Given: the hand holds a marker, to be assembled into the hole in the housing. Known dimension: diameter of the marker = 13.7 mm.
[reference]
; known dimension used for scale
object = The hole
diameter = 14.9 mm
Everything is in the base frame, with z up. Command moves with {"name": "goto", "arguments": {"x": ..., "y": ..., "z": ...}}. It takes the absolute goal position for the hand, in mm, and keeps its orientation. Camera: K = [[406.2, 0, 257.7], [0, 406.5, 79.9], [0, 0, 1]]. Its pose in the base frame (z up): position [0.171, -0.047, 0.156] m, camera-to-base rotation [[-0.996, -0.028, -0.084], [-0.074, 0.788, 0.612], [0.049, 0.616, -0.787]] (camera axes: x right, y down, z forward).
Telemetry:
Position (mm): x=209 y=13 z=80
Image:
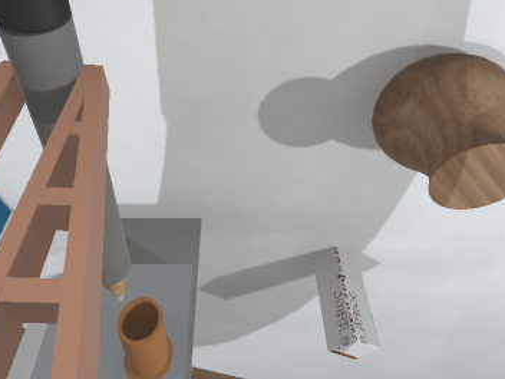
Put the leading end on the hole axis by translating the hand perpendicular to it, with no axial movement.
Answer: {"name": "goto", "arguments": {"x": 201, "y": 13, "z": 86}}
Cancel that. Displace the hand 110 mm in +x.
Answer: {"name": "goto", "arguments": {"x": 319, "y": 13, "z": 80}}
